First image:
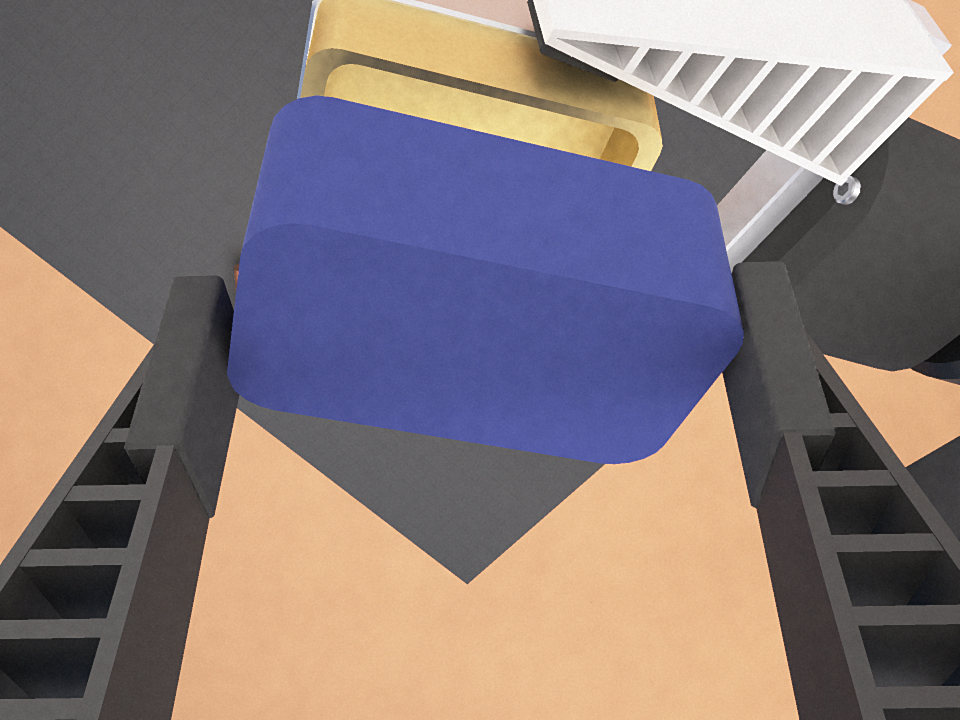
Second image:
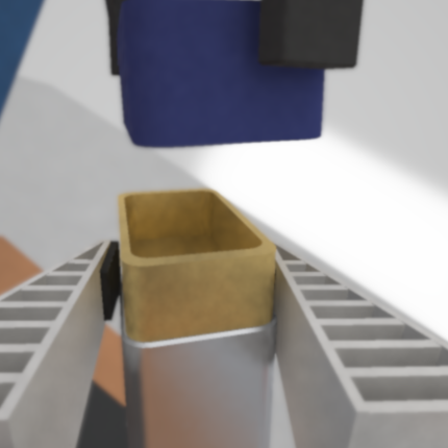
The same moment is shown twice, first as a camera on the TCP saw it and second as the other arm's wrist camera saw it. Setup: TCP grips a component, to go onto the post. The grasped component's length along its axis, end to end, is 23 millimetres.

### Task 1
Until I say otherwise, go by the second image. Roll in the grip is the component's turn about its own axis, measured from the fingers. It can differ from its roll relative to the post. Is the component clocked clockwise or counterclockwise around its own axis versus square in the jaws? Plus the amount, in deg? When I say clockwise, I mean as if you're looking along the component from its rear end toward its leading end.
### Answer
17.5° clockwise

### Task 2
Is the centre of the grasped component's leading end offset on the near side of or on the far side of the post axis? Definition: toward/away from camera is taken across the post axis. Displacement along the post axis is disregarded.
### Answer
far side

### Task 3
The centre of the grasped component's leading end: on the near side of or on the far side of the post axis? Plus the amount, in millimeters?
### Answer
1.0 mm to the far side

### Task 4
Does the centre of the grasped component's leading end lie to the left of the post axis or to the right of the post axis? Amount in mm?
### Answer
5.3 mm right

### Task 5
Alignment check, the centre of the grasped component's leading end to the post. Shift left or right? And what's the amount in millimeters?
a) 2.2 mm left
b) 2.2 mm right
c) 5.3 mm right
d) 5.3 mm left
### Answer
d

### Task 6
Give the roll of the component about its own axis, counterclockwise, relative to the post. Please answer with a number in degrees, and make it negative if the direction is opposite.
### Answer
0.2

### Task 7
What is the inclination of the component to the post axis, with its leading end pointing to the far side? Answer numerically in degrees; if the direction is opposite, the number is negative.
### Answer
0.2

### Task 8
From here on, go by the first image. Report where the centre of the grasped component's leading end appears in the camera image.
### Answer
(479, 236)

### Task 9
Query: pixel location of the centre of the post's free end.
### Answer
(470, 167)

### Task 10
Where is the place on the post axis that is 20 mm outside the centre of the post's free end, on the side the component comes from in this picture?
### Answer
(469, 254)

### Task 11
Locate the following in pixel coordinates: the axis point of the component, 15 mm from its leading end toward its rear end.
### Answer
(478, 316)

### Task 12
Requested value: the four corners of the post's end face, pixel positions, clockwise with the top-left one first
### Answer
(309, 41), (672, 130), (598, 268), (283, 201)

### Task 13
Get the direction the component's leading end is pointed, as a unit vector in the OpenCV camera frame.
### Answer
[0.01, -0.79, 0.62]

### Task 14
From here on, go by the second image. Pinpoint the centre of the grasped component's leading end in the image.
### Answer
(202, 128)

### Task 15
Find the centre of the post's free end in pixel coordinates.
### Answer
(181, 215)

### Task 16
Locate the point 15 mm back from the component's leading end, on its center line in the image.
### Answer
(200, 63)

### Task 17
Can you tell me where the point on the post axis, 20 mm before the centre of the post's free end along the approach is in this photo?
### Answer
(180, 136)

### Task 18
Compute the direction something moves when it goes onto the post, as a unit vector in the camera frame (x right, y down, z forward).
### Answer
[-0.01, 0.96, 0.26]

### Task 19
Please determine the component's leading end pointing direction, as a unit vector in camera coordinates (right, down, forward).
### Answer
[0.02, 0.96, 0.27]

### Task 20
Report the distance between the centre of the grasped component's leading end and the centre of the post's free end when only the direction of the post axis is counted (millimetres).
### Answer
21.7

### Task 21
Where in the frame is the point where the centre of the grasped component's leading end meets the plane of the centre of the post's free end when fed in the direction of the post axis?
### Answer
(202, 214)

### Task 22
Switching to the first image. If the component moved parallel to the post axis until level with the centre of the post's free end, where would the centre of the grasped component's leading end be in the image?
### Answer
(480, 141)
